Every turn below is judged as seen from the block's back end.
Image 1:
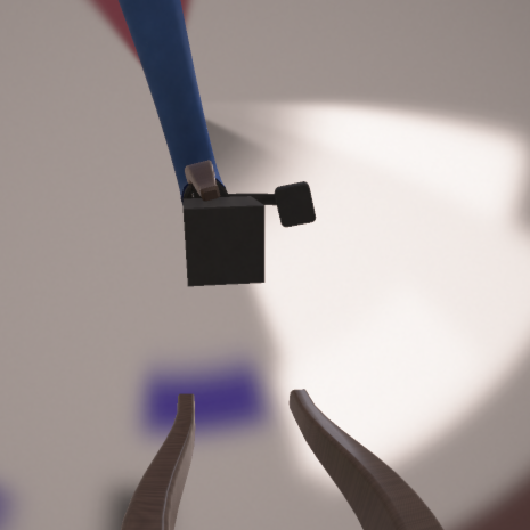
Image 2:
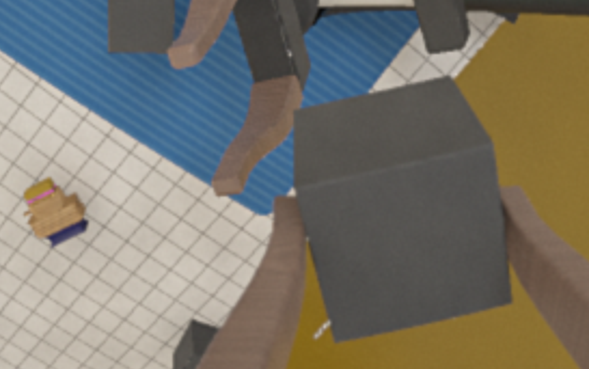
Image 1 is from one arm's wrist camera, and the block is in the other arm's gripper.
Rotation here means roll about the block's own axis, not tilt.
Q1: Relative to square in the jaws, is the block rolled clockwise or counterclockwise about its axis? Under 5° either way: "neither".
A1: Counterclockwise

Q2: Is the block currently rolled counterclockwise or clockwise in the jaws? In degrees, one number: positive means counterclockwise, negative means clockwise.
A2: +12
